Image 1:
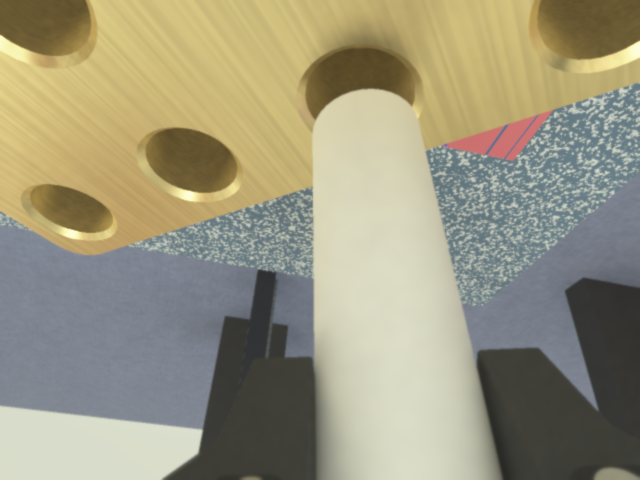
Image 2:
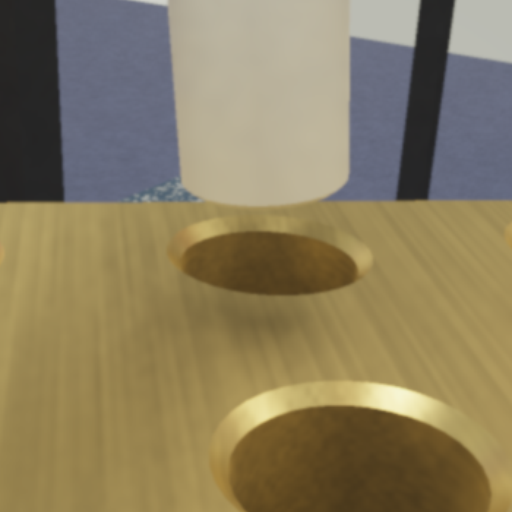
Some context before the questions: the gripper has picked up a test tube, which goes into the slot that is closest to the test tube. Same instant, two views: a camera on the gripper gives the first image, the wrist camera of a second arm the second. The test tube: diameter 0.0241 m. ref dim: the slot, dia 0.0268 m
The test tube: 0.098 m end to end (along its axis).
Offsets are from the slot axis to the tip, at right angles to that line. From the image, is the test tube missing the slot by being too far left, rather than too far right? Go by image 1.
No
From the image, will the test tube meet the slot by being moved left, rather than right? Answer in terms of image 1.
Yes
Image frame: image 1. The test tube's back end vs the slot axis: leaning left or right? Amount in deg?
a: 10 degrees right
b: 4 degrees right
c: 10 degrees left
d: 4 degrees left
b
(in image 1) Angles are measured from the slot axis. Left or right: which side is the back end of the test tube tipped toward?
Right
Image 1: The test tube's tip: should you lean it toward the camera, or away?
toward
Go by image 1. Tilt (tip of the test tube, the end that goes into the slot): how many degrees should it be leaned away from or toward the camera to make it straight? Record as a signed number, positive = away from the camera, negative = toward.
-3°
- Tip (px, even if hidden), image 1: [365, 132]
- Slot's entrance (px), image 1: [359, 102]
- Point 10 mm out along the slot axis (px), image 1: [359, 130]
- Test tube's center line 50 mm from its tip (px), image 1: [388, 330]
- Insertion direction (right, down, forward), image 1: [0.06, -0.81, 0.58]
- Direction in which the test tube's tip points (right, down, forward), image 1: [-0.01, -0.78, 0.62]
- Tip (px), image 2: [265, 182]
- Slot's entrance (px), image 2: [270, 251]
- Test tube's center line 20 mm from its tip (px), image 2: [260, 40]
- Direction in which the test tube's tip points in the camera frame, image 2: [0.03, 0.87, 0.48]
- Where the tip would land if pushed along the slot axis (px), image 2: [261, 250]
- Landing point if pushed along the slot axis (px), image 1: [365, 102]
